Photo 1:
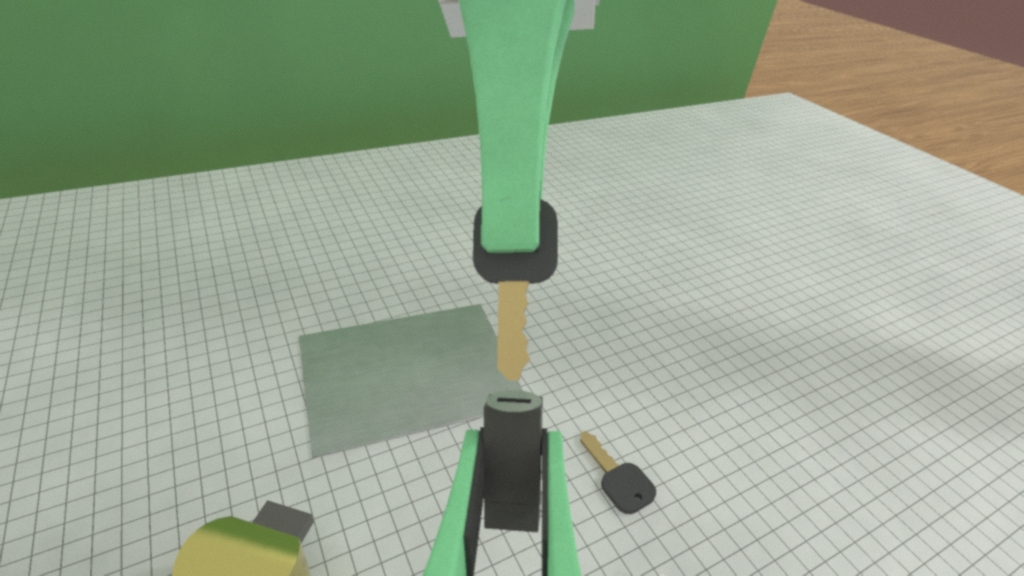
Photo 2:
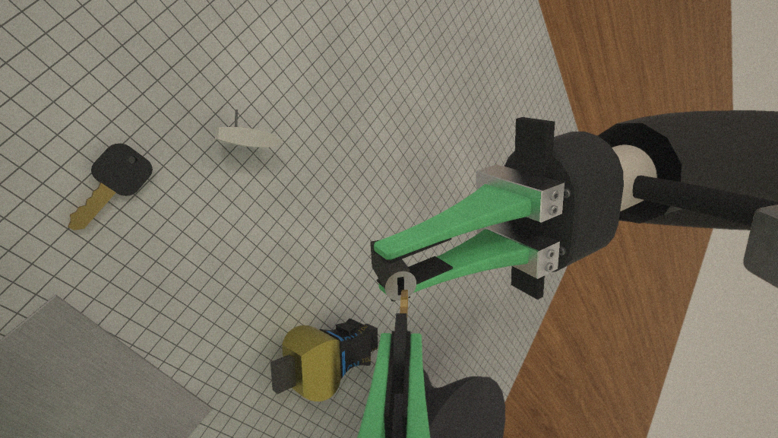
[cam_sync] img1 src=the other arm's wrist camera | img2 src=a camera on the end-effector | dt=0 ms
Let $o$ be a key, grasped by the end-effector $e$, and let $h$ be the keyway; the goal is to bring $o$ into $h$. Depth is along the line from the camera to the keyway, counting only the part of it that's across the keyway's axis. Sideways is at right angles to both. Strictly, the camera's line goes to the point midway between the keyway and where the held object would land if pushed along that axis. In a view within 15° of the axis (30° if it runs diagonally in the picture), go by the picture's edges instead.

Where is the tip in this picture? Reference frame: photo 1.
(514, 380)

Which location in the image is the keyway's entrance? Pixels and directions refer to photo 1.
(514, 400)

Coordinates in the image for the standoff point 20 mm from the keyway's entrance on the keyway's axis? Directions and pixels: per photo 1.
(514, 326)

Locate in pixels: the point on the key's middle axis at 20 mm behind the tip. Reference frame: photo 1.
(515, 304)

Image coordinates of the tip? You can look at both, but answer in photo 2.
(404, 292)

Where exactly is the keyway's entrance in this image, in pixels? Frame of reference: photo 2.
(400, 286)

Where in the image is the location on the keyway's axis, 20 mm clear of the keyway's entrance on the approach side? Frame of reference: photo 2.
(416, 310)

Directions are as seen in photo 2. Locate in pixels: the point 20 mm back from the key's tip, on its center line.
(403, 321)

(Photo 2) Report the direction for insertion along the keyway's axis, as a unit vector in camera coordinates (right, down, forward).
[-0.29, -0.36, 0.89]

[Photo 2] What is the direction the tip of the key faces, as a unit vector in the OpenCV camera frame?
[0.07, -0.42, 0.90]

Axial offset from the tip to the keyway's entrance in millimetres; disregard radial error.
6 mm

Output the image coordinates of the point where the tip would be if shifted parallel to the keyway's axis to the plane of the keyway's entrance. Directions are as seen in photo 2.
(400, 286)

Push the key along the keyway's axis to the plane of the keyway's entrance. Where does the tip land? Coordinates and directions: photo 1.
(513, 400)

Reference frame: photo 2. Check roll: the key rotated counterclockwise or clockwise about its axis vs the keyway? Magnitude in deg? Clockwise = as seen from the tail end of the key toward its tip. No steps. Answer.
0 degrees

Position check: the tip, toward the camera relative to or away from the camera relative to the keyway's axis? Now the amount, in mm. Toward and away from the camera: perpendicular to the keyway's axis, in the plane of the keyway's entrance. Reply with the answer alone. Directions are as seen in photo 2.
0 mm

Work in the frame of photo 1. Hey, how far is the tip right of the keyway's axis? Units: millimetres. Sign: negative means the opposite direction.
0
